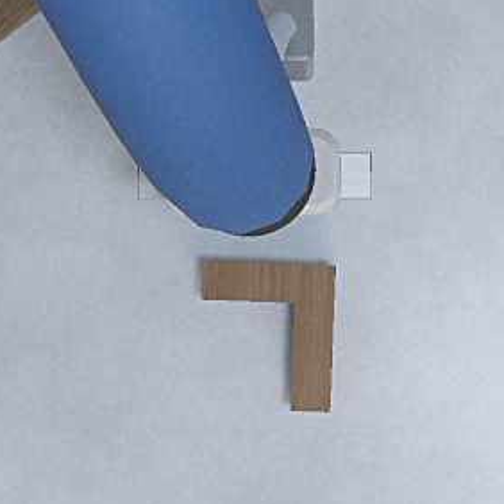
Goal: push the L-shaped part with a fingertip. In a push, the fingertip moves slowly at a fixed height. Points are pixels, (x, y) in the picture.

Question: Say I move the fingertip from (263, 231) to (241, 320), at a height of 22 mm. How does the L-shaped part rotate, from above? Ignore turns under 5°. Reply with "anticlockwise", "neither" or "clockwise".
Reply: anticlockwise
